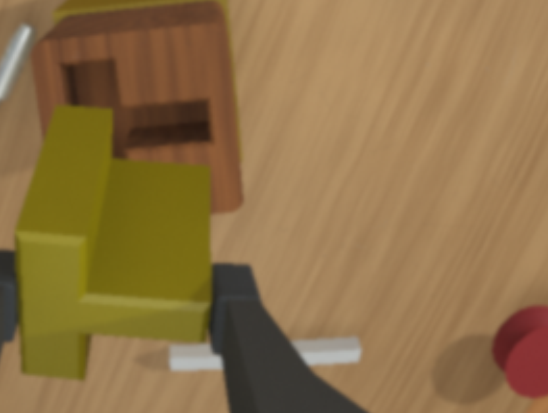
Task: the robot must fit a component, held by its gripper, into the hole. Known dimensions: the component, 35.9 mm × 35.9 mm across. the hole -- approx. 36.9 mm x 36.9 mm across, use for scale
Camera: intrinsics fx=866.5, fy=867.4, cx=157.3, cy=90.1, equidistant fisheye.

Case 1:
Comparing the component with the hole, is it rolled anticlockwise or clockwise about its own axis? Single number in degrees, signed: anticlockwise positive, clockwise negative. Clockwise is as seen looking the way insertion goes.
-10.3

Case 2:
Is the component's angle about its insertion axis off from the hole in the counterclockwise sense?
No.

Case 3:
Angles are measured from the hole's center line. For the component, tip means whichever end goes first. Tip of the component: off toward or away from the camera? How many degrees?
Toward, 12.5°

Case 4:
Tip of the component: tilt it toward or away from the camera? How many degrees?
Away, 12.5°

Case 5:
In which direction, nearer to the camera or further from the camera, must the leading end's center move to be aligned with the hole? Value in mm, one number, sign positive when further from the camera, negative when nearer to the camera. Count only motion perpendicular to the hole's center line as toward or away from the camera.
-4

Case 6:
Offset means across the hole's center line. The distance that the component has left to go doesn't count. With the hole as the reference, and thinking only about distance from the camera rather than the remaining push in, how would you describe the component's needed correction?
Closer to the camera

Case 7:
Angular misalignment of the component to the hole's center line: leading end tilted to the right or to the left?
Left

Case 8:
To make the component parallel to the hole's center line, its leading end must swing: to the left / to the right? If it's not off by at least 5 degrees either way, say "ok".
ok
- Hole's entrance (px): [138, 128]
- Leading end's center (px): [132, 175]
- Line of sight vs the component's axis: 32.1 degrees
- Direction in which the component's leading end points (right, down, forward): [0.05, -0.44, 0.90]
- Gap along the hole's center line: 24 mm
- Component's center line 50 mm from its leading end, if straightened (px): [111, 265]
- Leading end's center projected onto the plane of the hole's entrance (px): [139, 145]
